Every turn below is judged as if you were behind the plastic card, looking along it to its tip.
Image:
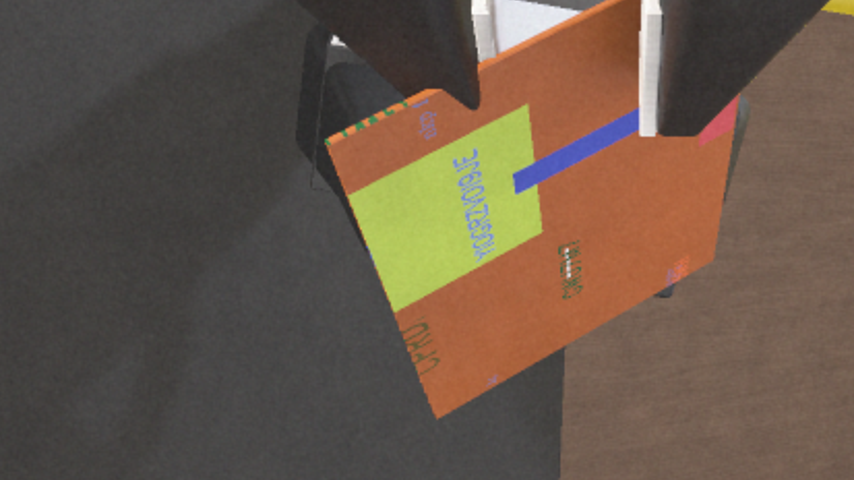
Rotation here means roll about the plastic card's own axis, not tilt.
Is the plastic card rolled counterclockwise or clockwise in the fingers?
Counterclockwise
